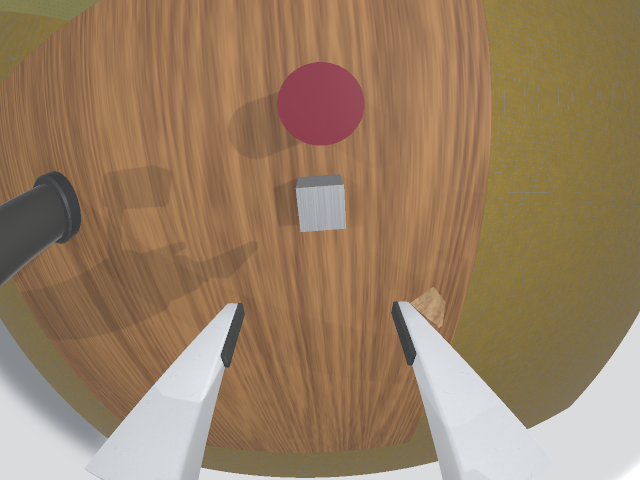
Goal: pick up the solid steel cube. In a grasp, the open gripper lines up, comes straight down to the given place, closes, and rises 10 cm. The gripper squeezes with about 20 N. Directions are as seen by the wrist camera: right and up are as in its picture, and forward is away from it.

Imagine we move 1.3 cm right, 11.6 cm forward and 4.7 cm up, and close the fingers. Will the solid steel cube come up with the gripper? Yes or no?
Yes

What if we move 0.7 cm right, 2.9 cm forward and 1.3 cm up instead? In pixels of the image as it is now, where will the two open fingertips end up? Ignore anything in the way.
(272, 269) and (391, 267)

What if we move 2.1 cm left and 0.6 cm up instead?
(198, 290) and (342, 292)
